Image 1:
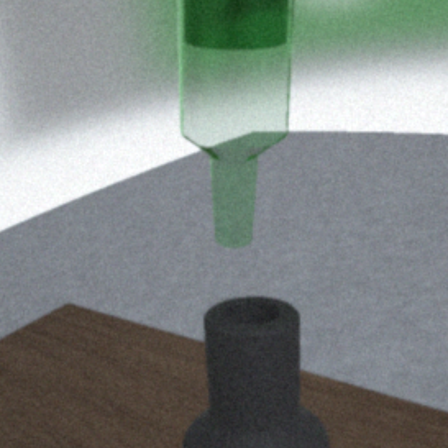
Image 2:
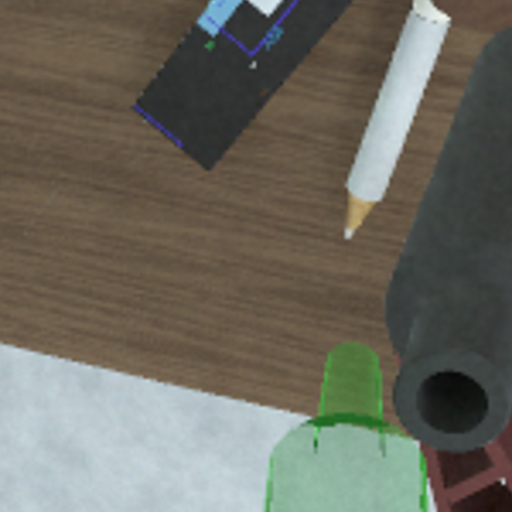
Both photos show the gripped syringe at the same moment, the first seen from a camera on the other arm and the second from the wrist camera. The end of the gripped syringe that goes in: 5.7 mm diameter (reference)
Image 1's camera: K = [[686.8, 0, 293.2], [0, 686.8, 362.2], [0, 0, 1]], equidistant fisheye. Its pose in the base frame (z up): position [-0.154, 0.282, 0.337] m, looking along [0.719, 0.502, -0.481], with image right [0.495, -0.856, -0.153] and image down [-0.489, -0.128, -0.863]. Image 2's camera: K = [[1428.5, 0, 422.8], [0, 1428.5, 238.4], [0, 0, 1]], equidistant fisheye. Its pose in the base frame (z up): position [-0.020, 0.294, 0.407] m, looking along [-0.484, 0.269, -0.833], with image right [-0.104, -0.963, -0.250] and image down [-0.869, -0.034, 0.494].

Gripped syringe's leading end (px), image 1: (233, 239)
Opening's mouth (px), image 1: (251, 312)
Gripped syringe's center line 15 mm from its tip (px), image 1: (234, 127)
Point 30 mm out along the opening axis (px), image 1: (245, 47)
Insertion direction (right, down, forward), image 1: [0.00, 0.89, 0.46]
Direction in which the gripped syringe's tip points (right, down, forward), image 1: [-0.05, 0.78, 0.63]
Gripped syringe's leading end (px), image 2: (353, 363)
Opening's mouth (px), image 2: (451, 402)
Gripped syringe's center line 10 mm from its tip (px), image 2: (349, 436)
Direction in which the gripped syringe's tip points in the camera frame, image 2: [-0.01, -0.53, 0.85]
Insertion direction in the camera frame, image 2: [0.15, -0.40, 0.90]
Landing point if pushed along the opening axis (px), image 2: (365, 332)
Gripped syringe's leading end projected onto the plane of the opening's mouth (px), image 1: (235, 282)

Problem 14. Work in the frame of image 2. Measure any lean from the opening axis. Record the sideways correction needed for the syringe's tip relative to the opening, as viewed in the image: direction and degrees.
Right, 10.8°

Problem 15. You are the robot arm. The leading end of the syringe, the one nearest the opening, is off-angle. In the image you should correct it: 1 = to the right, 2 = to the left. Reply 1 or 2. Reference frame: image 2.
1

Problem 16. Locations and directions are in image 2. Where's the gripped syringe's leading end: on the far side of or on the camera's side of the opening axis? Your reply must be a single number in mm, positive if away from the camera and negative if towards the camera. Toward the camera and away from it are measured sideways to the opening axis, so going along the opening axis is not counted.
-4.3

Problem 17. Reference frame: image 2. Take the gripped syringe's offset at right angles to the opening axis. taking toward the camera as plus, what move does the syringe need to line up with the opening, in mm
-4.3 mm

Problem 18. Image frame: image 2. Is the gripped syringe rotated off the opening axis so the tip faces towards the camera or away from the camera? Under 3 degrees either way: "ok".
Towards

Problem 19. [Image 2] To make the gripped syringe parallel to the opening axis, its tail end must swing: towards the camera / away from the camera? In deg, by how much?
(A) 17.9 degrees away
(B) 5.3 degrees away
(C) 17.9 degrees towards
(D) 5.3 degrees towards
D

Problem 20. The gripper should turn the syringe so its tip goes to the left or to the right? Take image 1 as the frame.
So the tip goes to the right.

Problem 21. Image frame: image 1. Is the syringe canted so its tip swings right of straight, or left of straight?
Left

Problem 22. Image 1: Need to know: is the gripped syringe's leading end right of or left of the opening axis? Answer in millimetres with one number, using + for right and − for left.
-1.9

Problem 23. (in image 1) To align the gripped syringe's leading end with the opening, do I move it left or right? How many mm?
1.9 mm right
